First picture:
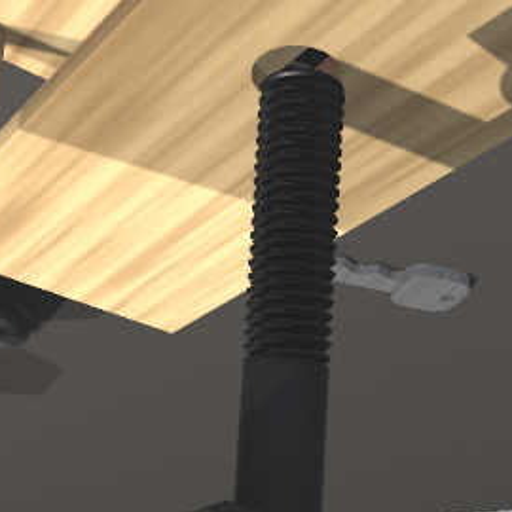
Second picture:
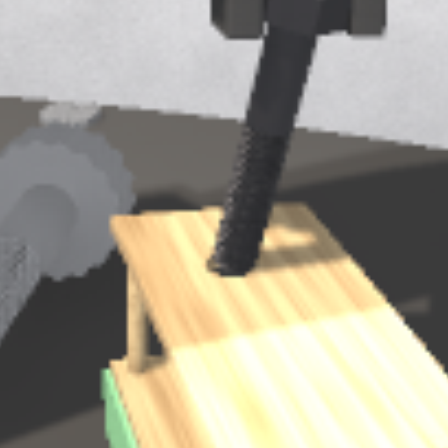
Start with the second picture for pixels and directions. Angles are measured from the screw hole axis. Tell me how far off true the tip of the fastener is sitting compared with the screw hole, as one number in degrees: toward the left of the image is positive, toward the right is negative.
9°

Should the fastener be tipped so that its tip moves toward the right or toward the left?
Its tip should move toward the right.

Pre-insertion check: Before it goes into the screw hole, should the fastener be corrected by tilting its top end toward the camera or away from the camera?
Its top end should be tilted 7° away from the camera.

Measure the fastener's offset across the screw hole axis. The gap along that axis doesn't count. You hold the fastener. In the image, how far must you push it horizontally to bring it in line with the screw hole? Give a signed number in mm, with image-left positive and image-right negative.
+0.8 mm

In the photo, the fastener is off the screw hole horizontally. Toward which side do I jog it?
The left side
